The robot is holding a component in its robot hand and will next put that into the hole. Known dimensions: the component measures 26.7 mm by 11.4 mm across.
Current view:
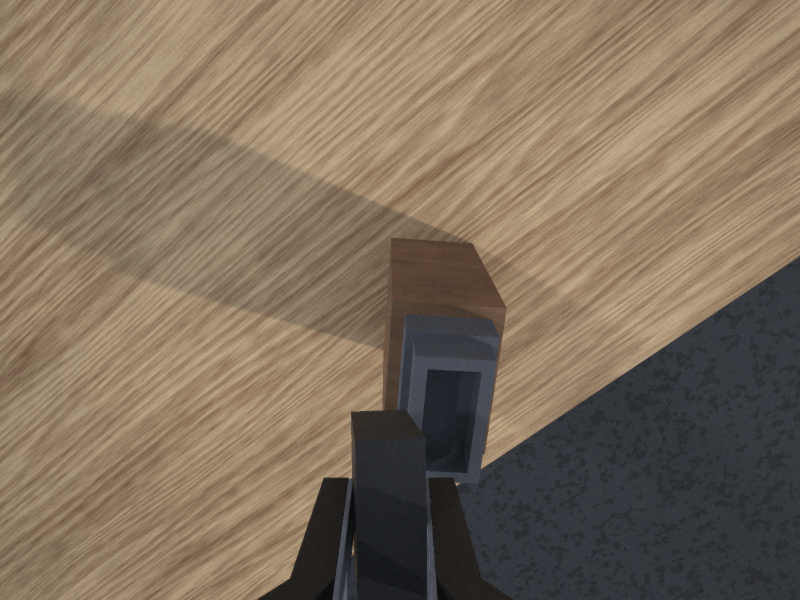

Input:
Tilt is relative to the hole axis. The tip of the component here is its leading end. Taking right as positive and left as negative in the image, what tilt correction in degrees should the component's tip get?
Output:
7°

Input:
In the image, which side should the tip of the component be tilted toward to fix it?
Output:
Right

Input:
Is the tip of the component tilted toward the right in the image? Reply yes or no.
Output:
no

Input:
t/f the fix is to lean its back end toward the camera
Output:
false

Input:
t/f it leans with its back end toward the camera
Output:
true

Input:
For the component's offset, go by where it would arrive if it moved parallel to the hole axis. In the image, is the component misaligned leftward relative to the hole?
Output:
Yes

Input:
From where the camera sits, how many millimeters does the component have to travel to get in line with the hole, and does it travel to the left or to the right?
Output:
16.0 mm, to the right

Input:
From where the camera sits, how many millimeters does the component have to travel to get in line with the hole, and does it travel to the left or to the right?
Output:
16.0 mm, to the right

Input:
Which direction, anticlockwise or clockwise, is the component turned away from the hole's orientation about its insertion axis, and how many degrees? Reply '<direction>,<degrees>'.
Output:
anticlockwise,4

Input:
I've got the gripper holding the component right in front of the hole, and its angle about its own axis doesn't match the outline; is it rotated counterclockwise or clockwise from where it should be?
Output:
It's rotated 4° counterclockwise from where it should be.

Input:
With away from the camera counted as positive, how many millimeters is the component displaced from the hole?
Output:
1.0 mm
